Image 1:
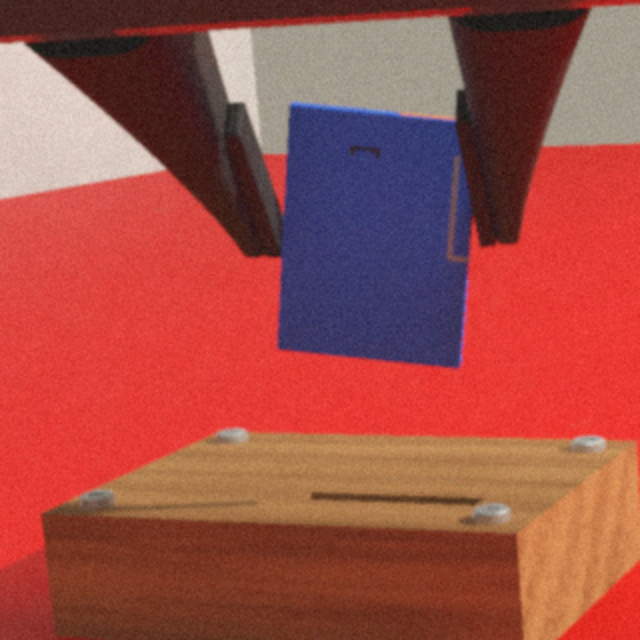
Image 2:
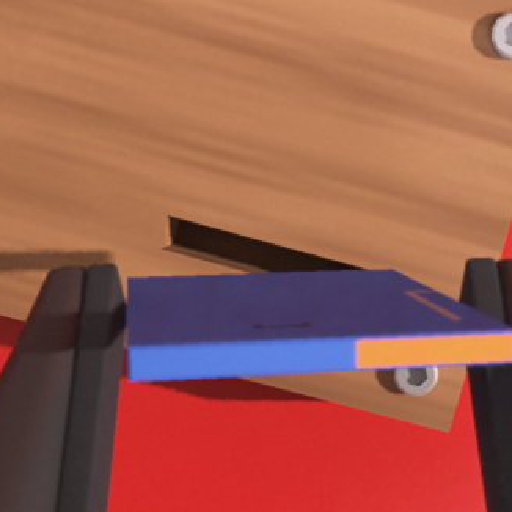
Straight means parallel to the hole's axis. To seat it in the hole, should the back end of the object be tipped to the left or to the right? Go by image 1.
left

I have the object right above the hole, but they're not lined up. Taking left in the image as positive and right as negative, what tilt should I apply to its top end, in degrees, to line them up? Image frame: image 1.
8.3°

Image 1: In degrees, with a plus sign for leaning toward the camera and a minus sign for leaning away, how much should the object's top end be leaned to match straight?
-4.8°

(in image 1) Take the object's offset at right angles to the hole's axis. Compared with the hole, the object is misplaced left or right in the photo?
Left
